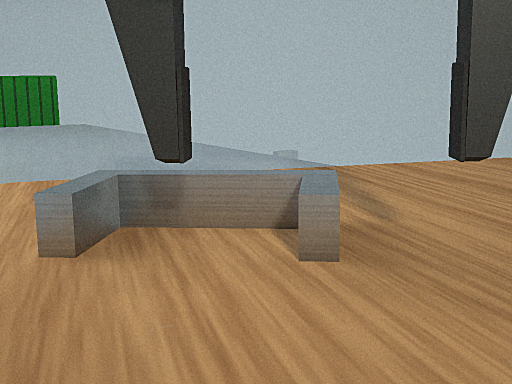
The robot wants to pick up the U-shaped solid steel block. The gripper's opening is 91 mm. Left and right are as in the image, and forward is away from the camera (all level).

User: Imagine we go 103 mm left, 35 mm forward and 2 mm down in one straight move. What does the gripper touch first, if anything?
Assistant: Nothing
